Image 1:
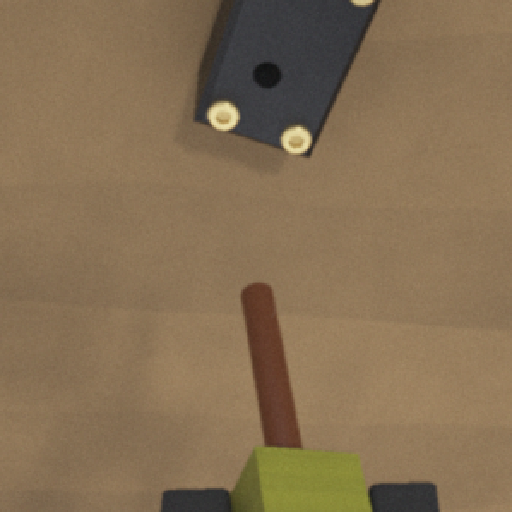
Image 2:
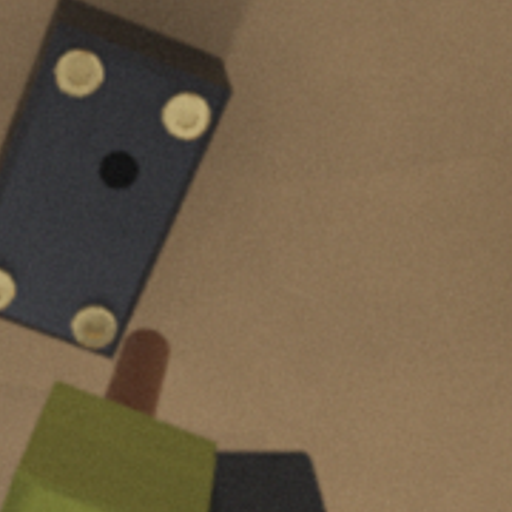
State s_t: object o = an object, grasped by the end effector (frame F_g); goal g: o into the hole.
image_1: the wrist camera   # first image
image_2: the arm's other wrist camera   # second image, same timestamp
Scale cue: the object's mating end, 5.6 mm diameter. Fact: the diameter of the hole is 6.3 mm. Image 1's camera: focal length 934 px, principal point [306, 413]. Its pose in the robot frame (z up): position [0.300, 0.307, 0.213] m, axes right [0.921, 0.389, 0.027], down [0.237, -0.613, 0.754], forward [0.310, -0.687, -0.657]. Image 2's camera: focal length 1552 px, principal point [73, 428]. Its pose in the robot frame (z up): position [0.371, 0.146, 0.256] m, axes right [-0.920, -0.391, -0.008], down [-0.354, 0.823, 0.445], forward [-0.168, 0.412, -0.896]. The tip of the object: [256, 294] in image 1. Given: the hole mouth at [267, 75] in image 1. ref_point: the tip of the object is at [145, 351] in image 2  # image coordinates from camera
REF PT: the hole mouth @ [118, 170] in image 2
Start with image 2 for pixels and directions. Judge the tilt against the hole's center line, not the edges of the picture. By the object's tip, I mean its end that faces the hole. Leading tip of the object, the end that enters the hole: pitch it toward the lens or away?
Toward the lens
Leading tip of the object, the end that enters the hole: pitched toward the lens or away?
Away
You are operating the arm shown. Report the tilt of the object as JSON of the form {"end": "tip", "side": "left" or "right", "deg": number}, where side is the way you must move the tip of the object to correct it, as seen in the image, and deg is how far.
{"end": "tip", "side": "left", "deg": 7}
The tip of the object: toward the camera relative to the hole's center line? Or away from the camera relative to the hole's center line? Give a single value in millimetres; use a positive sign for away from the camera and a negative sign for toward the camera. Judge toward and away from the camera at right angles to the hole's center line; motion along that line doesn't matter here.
0
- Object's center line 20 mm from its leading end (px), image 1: [273, 387]
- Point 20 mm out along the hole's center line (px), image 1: [267, 126]
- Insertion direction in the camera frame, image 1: [-0.03, -0.75, 0.66]
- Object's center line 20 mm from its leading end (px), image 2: [126, 415]
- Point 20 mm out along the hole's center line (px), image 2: [121, 211]
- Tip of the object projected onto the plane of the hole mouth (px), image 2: [130, 168]
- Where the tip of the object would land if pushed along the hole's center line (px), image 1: [259, 76]
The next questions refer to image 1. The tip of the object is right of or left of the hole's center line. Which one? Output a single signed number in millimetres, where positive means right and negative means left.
-2
